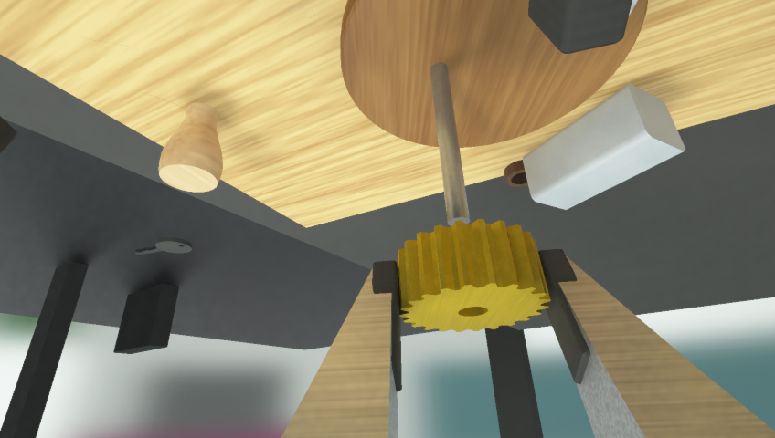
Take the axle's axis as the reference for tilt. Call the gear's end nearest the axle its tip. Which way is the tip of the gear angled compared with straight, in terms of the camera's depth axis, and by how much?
Away from the camera, 6.2°
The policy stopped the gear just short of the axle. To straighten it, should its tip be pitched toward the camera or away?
Its tip should be pitched toward the camera.
